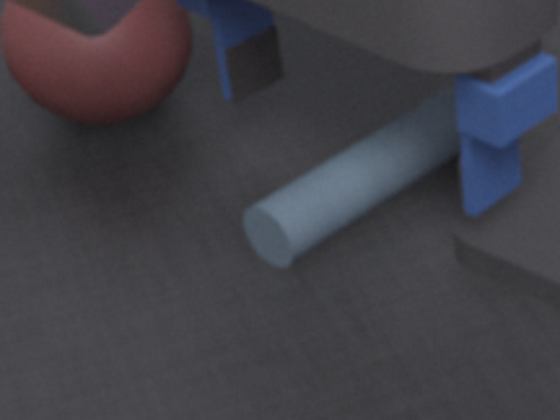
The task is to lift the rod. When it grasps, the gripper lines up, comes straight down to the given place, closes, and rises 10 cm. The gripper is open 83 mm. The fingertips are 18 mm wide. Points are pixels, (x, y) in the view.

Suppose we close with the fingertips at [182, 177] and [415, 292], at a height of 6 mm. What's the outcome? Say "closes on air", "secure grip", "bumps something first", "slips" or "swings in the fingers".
secure grip
